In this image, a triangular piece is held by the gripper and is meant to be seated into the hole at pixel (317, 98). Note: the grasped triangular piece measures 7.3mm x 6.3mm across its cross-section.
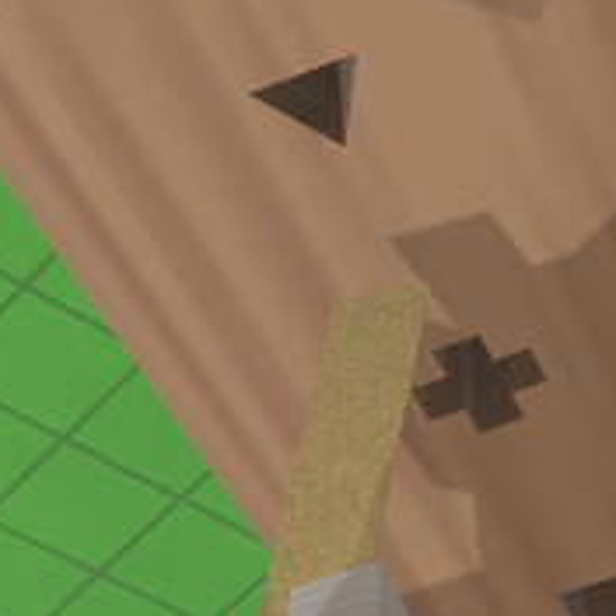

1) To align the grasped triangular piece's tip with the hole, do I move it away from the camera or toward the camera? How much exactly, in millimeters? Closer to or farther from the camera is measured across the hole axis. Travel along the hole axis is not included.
10 mm toward

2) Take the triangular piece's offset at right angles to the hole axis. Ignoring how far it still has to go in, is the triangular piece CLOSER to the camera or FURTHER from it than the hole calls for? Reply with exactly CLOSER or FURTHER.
FURTHER

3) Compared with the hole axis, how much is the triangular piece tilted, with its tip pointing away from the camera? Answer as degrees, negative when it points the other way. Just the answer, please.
-2

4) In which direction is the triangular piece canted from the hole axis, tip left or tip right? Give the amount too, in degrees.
13 degrees right

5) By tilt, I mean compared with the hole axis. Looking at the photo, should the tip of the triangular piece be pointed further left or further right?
It should be pointed further left.

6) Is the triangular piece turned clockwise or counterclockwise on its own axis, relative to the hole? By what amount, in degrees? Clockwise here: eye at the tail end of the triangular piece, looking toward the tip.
0 degrees

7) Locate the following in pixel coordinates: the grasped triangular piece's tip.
(394, 313)

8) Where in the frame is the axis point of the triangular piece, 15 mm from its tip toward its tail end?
(358, 475)

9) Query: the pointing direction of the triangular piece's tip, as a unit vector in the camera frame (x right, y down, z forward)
[0.14, -0.79, 0.60]

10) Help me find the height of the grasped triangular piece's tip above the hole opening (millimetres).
11

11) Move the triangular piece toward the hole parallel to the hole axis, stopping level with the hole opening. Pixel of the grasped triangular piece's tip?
(385, 211)
